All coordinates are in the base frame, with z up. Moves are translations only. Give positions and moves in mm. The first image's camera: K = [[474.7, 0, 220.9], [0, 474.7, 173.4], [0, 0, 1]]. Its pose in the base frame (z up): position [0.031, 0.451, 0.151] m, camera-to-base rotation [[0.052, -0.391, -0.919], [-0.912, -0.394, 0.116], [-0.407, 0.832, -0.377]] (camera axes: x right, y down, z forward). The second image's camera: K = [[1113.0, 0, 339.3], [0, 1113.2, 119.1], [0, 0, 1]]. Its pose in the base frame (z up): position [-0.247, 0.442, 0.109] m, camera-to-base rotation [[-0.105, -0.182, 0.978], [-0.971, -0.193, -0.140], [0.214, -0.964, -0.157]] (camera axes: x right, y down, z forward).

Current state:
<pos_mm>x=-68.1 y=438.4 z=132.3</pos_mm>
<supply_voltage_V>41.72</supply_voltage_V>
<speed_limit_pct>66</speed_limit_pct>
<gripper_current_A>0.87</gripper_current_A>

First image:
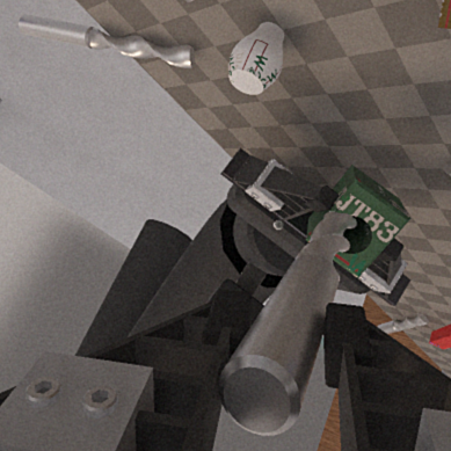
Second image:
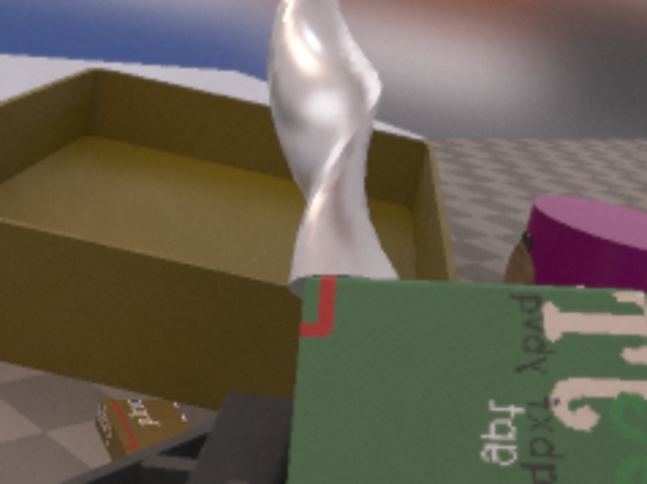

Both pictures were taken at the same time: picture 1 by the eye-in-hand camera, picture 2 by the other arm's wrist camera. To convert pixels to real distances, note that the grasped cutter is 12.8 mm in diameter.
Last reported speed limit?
66%

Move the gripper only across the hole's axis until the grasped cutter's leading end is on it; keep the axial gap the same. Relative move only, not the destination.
x=-4.1 y=-8.2 z=5.1
